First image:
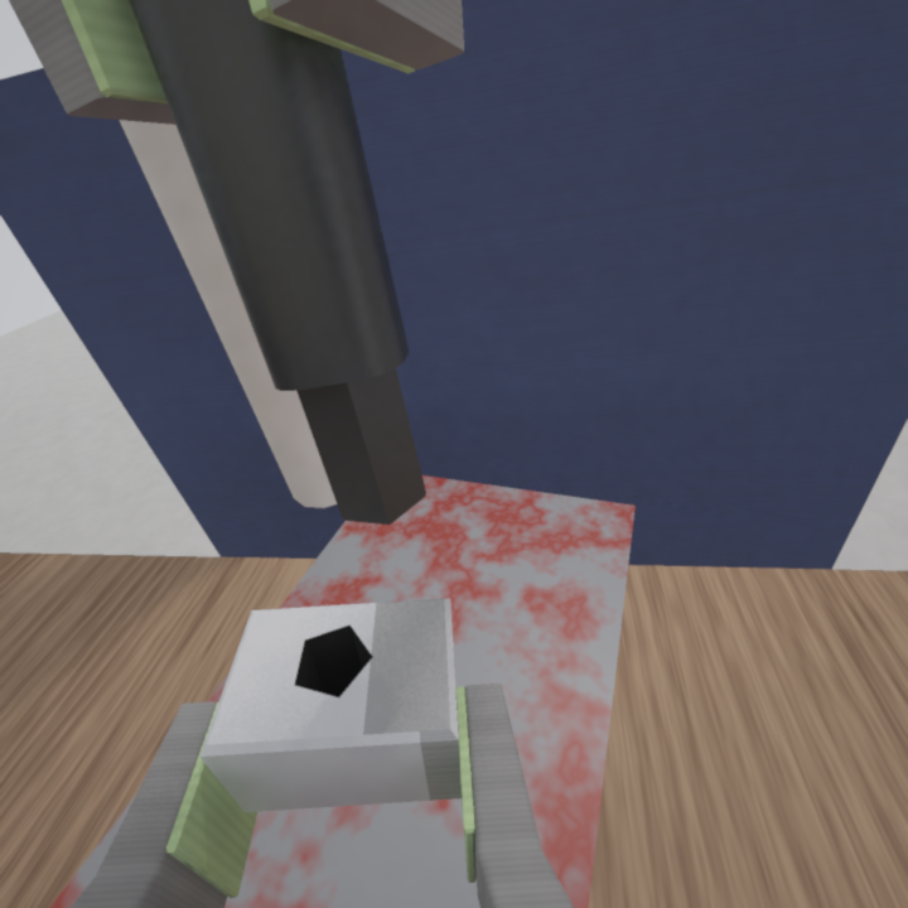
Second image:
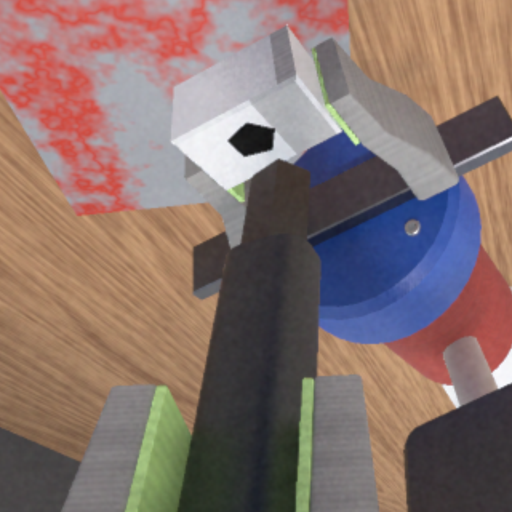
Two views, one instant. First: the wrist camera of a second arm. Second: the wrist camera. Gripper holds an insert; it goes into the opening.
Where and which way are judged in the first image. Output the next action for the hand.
Swing the insert's tail end 5.0 degrees to the right and 9.6 degrees nearer to the camera, pivoting on its leading end. Twist it 5.2 degrees anticlockwise, as seen from its tail end. Move the insert 12.3 mm to the left and 4.6 mm nearer to the camera. Then push it straight in.
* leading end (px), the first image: x=384, y=501
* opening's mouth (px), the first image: x=332, y=659
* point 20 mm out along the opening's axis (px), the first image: x=303, y=572
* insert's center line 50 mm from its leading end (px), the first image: x=244, y=35
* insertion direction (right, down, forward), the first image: [0.05, 0.82, 0.57]
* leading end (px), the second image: x=282, y=179
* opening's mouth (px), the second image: x=253, y=139
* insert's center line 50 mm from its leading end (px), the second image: x=251, y=460
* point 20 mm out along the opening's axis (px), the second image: x=259, y=205
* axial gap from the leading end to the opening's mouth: 24.0 mm
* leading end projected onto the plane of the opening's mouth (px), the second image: x=272, y=100
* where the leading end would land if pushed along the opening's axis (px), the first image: x=401, y=610
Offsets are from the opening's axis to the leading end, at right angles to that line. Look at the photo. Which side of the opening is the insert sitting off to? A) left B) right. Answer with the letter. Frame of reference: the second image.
B
